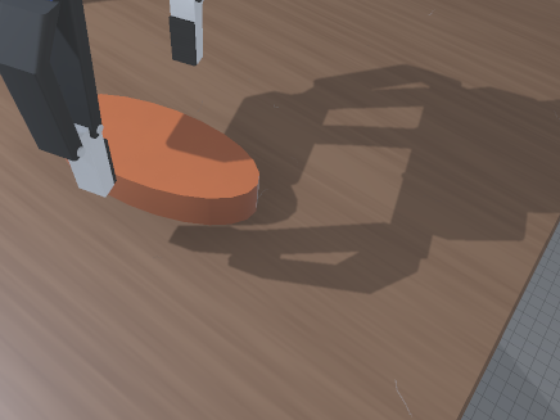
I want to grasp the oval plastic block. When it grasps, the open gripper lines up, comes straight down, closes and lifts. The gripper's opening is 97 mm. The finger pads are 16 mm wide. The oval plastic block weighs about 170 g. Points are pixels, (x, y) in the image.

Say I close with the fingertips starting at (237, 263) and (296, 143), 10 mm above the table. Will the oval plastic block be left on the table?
Yes
